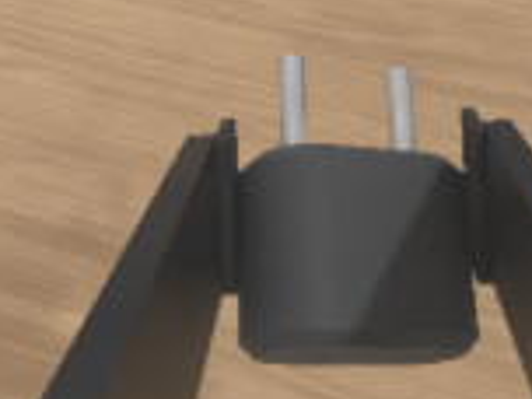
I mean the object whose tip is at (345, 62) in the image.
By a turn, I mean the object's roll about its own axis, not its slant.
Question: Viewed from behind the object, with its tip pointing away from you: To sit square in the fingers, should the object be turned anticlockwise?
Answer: yes
